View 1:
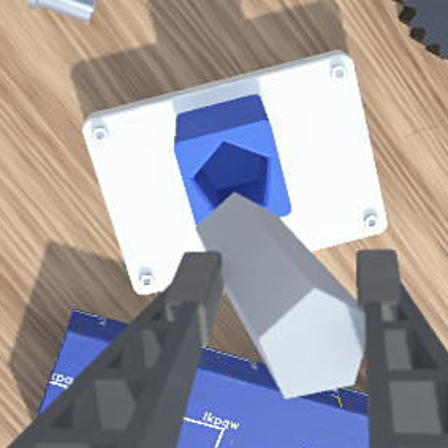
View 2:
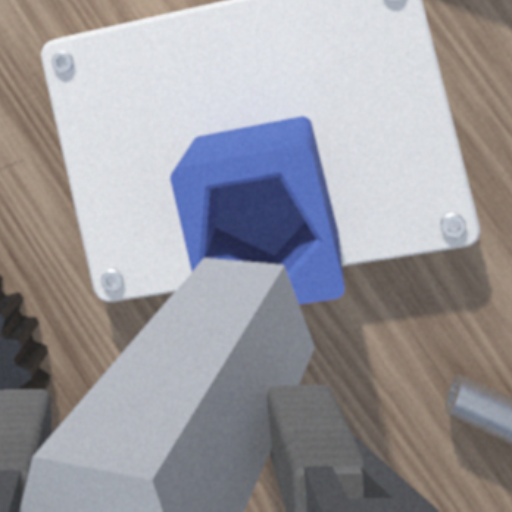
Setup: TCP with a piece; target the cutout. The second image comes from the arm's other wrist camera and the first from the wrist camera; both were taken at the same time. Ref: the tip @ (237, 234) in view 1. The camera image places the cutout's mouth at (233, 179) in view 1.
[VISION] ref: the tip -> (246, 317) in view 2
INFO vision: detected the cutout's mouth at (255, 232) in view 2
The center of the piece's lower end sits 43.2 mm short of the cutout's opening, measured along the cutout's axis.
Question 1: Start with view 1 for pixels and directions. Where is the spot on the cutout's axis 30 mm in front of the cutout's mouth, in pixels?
(239, 217)
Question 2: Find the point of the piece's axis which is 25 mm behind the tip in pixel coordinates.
(265, 273)
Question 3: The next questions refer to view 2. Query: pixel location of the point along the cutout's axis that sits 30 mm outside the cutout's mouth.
(244, 283)
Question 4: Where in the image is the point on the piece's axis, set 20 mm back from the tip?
(209, 377)
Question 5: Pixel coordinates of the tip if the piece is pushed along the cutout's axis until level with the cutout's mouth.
(261, 236)
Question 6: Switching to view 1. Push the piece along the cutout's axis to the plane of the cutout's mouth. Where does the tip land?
(229, 177)
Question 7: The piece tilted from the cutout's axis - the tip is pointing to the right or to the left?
Left
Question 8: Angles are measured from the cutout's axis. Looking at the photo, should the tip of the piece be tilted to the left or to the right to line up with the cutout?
To the right.
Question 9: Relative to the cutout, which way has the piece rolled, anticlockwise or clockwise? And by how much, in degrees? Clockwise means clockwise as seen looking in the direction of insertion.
11° clockwise
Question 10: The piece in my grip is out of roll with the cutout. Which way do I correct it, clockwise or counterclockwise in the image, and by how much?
Counterclockwise, by 11°.
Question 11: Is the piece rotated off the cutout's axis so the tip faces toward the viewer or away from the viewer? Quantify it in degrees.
1° away
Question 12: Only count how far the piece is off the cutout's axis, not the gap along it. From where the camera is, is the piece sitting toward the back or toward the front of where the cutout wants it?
front
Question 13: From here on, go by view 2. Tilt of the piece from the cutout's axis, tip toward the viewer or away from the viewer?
Toward
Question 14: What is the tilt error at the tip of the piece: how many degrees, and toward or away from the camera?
5° toward the camera
